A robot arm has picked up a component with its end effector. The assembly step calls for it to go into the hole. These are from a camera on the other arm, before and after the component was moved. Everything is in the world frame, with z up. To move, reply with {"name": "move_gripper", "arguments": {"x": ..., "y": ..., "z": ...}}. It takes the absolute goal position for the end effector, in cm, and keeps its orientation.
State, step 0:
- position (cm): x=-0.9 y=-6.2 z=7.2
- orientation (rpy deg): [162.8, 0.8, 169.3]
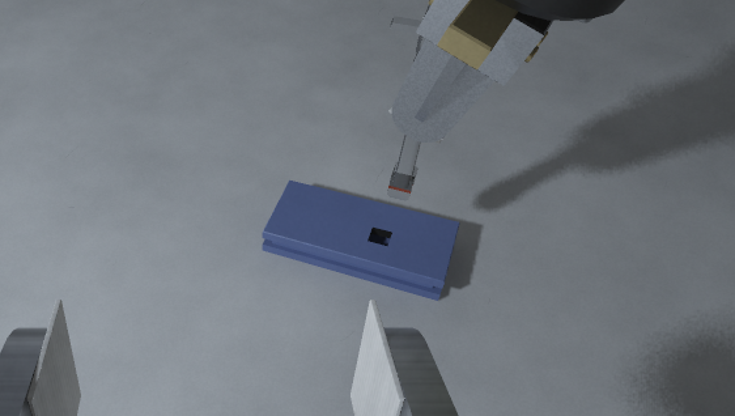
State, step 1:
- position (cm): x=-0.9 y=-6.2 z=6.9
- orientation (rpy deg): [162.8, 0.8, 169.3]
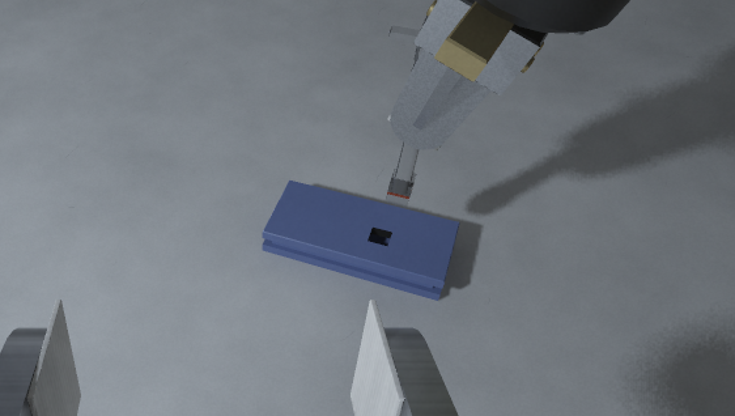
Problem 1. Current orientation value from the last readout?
[162.8, 0.8, 169.3]
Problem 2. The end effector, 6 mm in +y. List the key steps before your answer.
Now at x=-0.9 y=-6.2 z=6.9
Move by x=0.0 y=0.6 z=0.0
x: -0.9 + 0.0 = -0.9
y: -6.2 + 0.6 = -5.6
z: 6.9 + 0.0 = 6.9
Answer: {"name": "move_gripper", "arguments": {"x": -0.9, "y": -5.6, "z": 6.9}}
